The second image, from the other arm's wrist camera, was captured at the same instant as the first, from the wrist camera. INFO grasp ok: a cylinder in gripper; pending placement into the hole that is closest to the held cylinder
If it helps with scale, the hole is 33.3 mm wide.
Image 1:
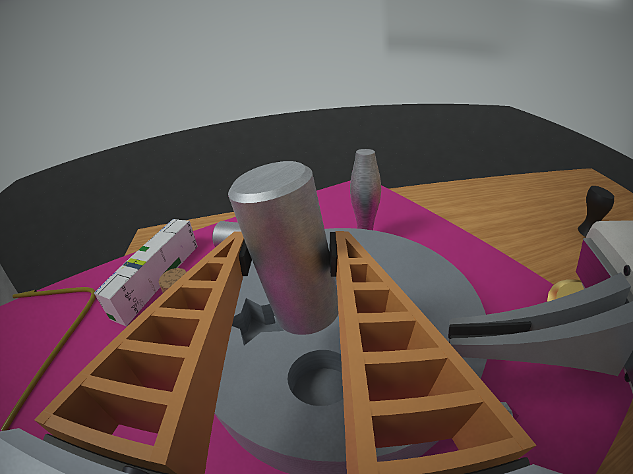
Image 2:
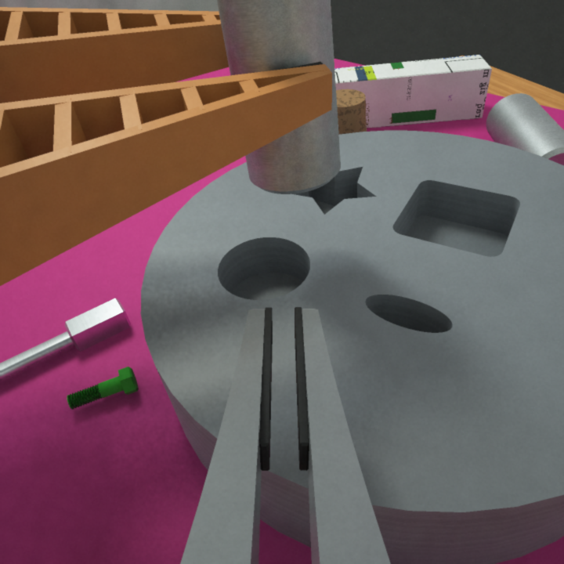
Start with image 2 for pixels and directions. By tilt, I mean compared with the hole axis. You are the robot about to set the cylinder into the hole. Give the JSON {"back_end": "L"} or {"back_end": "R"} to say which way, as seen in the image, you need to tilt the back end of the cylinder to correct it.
{"back_end": "R"}
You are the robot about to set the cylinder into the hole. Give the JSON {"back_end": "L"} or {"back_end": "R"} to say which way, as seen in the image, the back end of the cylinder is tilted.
{"back_end": "L"}
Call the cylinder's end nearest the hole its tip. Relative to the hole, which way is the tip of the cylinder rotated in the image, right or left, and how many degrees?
Right, 2 degrees
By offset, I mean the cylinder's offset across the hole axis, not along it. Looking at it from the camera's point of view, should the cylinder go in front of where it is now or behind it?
front
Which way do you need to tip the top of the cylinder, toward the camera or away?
toward
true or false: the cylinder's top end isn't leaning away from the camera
false
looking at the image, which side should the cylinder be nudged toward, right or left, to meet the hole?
left
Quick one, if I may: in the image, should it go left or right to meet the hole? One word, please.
left
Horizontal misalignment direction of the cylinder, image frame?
right
